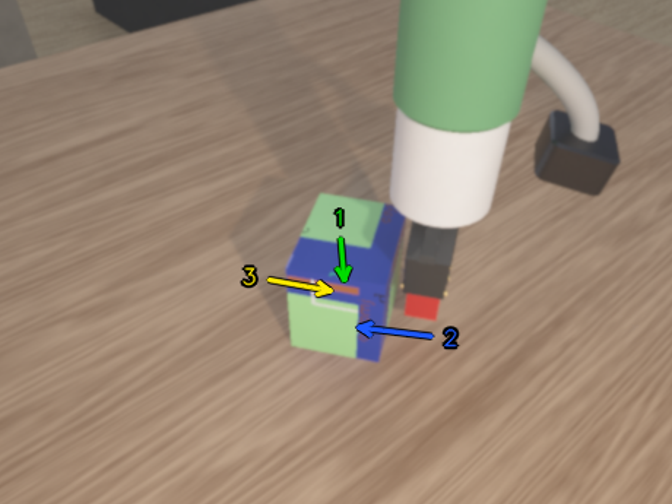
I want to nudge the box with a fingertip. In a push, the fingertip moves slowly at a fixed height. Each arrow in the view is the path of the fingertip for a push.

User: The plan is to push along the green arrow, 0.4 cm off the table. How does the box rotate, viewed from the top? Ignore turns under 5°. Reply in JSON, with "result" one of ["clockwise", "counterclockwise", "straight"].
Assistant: {"result": "straight"}
